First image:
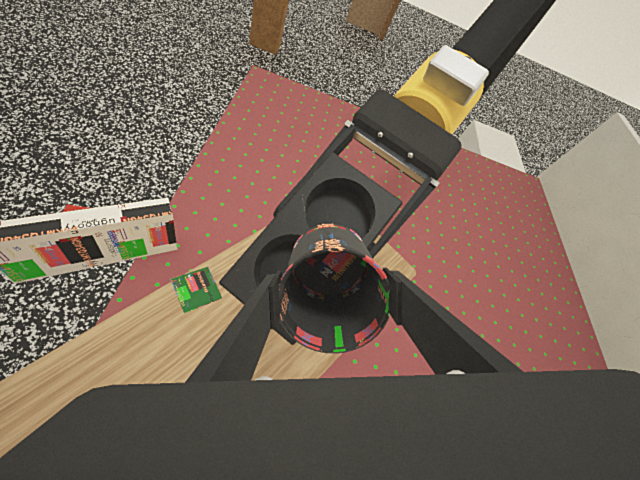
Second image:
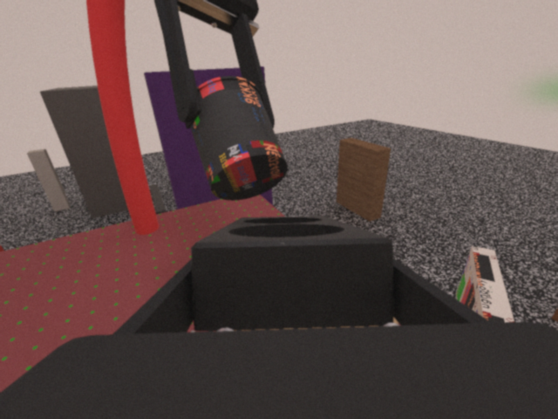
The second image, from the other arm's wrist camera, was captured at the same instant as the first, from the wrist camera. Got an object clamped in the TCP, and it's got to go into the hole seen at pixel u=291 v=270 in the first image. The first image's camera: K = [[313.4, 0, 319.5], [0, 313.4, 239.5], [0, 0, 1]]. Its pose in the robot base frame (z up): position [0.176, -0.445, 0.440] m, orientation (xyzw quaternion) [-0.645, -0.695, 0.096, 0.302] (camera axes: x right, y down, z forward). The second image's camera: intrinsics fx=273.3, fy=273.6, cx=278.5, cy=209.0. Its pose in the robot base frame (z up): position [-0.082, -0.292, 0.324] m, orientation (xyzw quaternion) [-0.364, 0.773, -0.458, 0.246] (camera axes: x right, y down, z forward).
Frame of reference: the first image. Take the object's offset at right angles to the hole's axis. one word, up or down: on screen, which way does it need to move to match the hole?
down
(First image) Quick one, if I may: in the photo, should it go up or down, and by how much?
Down, 2.5 mm
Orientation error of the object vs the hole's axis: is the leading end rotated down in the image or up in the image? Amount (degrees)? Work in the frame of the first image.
Up, 30.4 degrees
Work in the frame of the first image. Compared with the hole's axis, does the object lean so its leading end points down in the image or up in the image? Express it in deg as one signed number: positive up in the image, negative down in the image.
30.4
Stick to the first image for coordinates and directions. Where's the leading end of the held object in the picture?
(329, 260)
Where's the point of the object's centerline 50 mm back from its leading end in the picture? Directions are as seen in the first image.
(333, 292)
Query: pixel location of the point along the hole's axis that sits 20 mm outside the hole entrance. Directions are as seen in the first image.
(289, 266)
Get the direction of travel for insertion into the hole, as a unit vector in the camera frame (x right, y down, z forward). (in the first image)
[-0.01, 0.24, 0.97]
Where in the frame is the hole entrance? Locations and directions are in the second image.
(282, 220)
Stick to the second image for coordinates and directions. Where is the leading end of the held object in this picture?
(250, 179)
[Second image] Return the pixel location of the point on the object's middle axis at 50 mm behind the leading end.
(230, 123)
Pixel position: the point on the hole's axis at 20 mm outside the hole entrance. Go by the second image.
(281, 193)
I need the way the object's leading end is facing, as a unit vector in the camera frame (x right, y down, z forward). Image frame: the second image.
[0.34, 0.87, -0.36]
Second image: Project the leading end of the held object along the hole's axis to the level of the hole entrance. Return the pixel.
(251, 223)
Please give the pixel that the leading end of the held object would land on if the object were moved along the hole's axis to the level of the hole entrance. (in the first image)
(328, 267)
